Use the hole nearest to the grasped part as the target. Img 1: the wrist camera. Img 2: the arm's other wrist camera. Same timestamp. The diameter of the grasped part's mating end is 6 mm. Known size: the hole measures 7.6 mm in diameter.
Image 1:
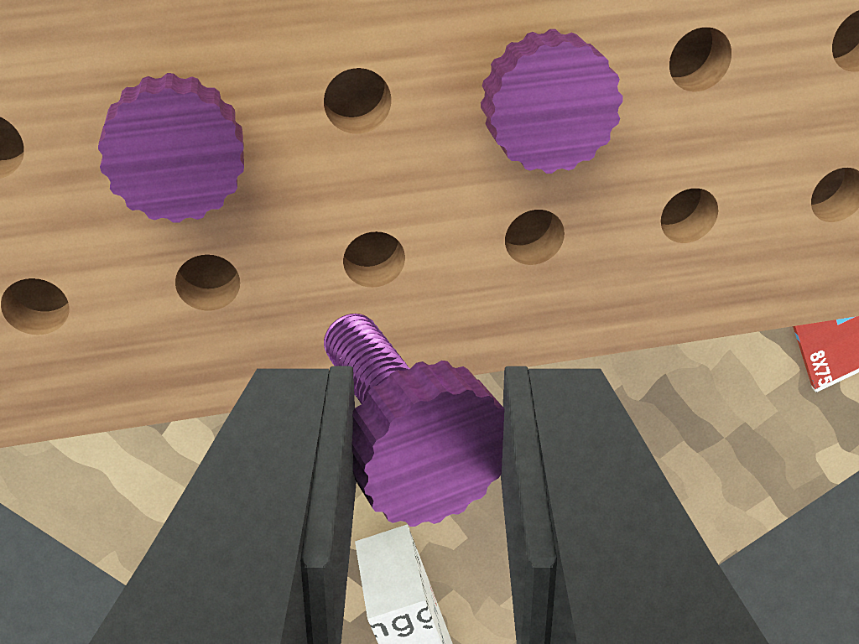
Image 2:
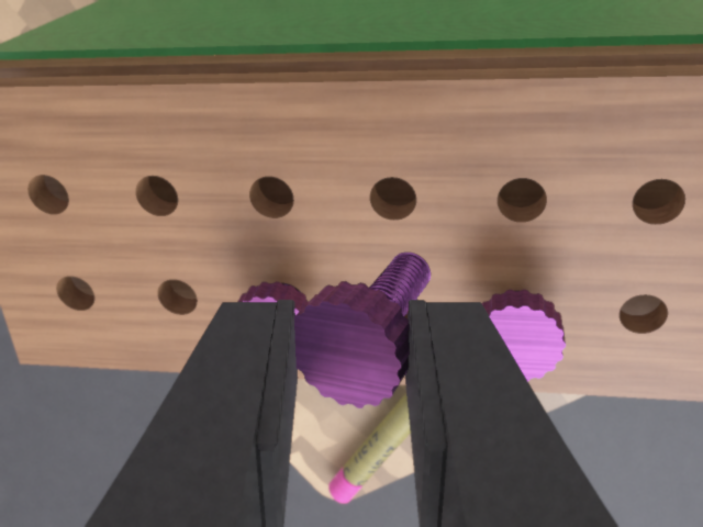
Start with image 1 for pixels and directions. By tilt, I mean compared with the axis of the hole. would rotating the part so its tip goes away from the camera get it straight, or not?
yes

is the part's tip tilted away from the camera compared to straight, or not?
no

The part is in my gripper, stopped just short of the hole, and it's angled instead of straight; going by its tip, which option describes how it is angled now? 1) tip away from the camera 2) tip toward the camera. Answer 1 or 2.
2

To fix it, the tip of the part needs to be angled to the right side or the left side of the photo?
It needs to be angled to the right side.

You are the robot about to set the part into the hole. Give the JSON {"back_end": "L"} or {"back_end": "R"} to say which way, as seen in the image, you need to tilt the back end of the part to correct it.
{"back_end": "L"}

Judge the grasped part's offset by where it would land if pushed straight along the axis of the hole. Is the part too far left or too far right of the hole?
left

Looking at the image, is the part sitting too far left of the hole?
Yes

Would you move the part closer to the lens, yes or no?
No

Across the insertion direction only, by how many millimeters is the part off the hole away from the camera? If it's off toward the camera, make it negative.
-2.3 mm
